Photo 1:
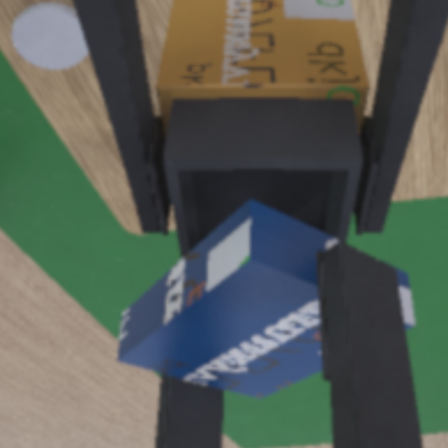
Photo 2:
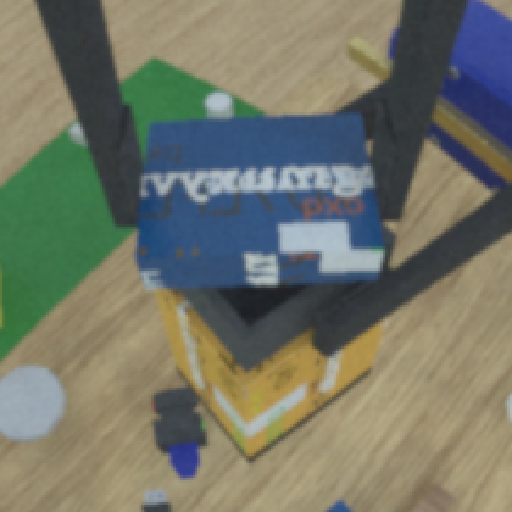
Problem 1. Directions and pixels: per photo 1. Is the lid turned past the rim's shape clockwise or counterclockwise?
clockwise
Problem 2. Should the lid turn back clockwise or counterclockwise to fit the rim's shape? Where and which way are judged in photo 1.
counterclockwise
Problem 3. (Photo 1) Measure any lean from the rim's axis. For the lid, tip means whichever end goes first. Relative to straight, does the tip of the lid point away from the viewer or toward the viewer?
toward
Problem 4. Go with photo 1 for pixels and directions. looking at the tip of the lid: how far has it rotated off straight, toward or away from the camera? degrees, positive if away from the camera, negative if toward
-2°
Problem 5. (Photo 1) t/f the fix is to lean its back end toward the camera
true
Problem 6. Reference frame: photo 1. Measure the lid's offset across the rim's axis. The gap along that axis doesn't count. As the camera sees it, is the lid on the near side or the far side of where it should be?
the far side
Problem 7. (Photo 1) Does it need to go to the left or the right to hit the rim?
right
